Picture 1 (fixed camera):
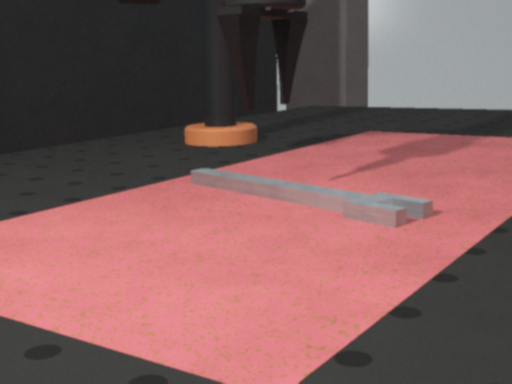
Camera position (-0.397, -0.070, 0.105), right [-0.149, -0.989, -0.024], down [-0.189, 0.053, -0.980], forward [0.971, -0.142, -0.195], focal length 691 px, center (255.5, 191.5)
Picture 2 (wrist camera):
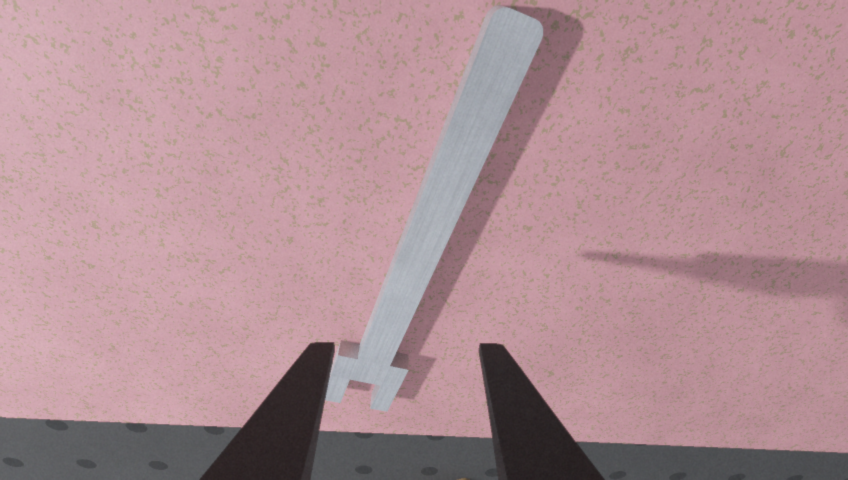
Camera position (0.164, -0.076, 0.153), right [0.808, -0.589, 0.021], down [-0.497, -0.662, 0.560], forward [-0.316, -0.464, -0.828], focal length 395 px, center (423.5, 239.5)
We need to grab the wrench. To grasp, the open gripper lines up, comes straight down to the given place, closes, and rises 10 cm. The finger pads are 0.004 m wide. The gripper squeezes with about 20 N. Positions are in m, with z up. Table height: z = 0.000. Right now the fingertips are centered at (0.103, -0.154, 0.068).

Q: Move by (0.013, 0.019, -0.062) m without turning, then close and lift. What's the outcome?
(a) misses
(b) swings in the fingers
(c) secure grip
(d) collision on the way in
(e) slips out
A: d

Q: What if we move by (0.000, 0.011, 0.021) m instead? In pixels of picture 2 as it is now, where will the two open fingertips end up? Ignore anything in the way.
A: (292, 386) and (468, 387)

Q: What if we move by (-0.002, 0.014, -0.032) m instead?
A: (318, 259) and (442, 261)

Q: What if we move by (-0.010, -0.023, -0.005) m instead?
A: (359, 381) and (485, 381)

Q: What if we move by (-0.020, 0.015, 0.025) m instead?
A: (224, 422) and (399, 422)
